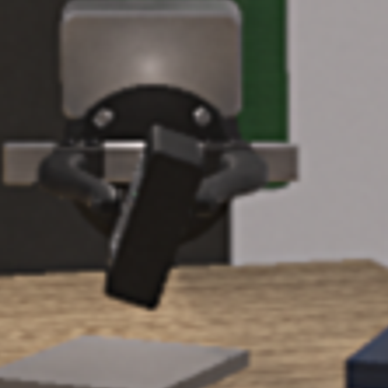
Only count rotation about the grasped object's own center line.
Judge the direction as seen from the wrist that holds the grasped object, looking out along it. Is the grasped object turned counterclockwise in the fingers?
Yes
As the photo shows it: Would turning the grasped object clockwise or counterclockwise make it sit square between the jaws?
Counterclockwise
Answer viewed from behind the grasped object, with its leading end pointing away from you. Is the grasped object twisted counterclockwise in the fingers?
Yes
